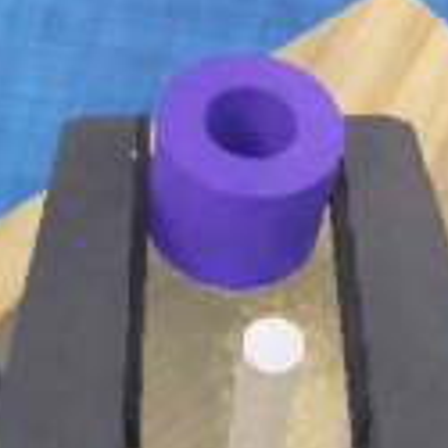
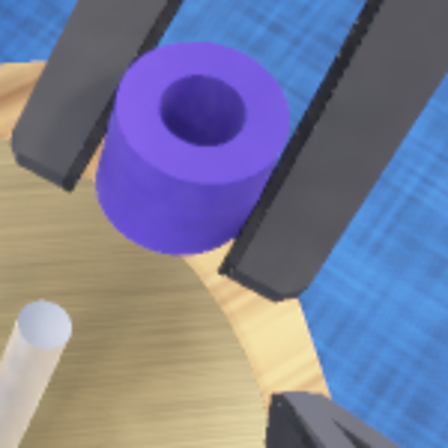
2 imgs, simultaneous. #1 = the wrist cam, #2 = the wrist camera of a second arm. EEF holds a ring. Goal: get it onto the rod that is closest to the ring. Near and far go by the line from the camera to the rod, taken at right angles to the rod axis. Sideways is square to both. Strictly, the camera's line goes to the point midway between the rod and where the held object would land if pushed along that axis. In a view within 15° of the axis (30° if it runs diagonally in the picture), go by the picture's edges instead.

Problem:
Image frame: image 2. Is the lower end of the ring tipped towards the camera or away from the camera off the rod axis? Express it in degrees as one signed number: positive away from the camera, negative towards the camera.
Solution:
4
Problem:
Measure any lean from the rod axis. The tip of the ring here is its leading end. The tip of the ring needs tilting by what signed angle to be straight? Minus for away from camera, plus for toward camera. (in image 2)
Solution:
+4°
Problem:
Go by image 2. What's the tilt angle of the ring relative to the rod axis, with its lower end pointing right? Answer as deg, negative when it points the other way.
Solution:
4
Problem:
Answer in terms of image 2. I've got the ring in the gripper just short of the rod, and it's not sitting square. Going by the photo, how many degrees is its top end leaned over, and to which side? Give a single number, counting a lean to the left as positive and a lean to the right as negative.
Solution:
4°
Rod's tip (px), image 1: (273,344)
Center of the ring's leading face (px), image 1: (232,219)
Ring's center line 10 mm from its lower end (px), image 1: (245,148)
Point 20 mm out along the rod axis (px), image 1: (290,246)
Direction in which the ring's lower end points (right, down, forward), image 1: [-0.10, 0.61, 0.78]
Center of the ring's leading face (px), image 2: (174,188)
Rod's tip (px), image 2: (44,324)
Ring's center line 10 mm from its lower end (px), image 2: (194,131)
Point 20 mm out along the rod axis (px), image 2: (82,235)
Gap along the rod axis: 30 mm
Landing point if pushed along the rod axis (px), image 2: (102,328)
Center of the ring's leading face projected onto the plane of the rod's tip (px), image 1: (215,371)
